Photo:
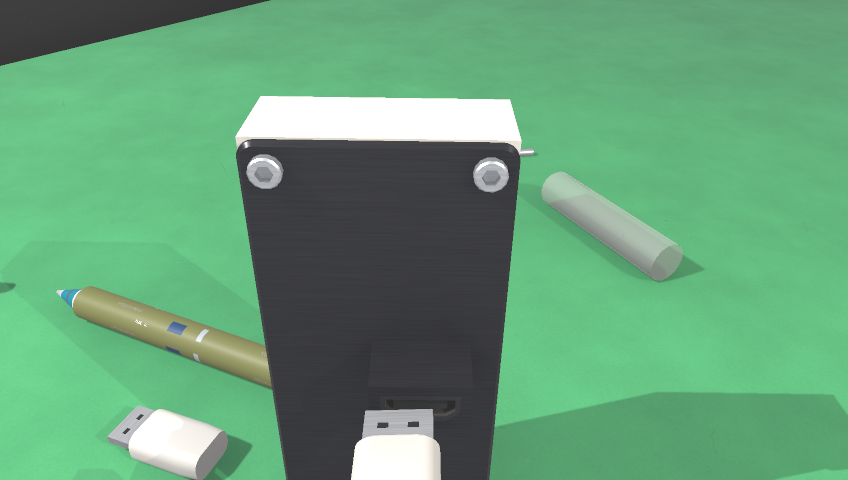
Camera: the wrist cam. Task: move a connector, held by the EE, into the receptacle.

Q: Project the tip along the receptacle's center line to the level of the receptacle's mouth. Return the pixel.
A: (399, 415)
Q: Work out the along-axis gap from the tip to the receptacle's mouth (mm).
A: 0.2 mm
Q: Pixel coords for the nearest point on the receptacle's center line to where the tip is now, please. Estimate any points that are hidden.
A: (420, 409)
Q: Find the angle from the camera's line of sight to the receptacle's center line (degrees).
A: 46.7°
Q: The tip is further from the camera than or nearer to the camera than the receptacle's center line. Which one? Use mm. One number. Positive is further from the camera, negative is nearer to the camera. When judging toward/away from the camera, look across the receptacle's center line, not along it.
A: +2.4
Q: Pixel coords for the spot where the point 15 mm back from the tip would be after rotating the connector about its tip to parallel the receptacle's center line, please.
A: (396, 476)
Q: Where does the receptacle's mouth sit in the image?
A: (420, 408)
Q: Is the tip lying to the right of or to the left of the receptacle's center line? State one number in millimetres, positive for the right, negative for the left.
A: -4.2
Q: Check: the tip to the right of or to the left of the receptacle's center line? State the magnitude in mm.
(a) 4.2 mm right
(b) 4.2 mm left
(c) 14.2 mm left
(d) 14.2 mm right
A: b
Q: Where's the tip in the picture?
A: (399, 416)
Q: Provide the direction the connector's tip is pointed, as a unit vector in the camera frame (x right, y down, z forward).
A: [0.01, -0.54, 0.84]
